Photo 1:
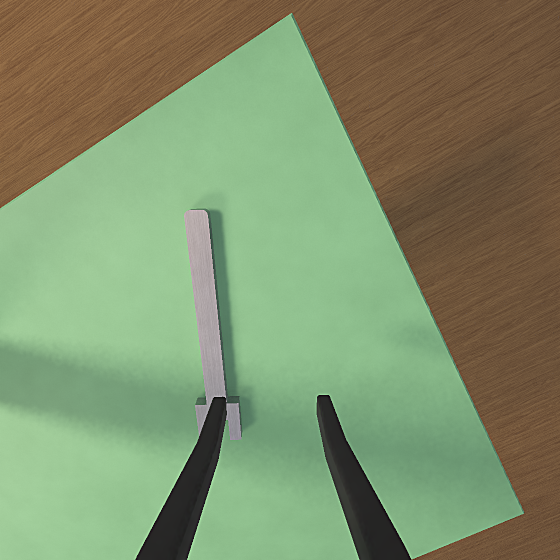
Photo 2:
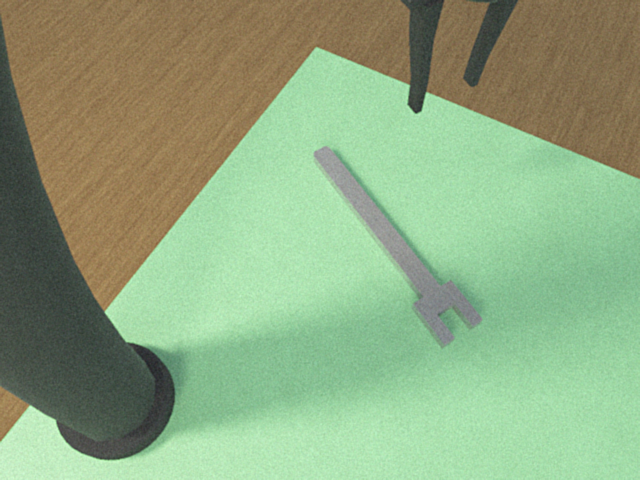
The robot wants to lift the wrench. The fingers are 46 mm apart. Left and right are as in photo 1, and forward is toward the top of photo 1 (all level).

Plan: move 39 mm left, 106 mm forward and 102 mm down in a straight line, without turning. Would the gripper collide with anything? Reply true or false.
false
